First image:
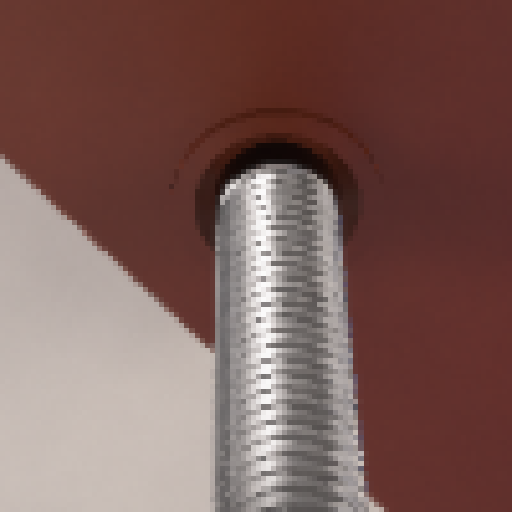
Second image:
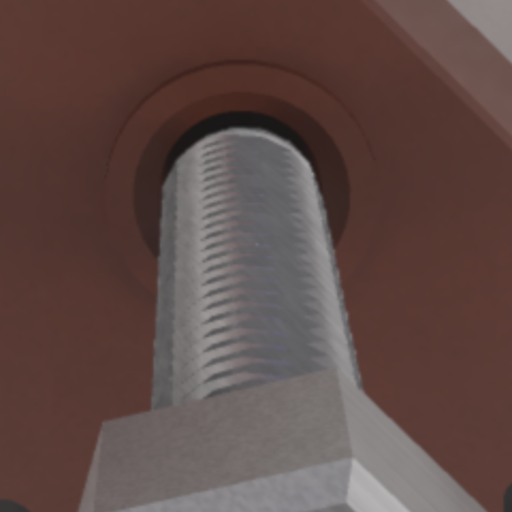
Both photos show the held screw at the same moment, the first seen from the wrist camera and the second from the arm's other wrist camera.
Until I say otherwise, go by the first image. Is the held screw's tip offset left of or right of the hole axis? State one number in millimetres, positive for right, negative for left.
0.0
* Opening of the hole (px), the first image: (277, 206)
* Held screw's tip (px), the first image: (277, 213)
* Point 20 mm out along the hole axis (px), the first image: (282, 328)
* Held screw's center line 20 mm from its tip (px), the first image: (282, 337)
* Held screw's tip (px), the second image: (241, 202)
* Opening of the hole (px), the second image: (241, 196)
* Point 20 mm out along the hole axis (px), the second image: (248, 296)
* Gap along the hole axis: 1.3 mm
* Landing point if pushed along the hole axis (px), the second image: (241, 196)
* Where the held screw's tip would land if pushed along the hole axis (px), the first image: (277, 206)
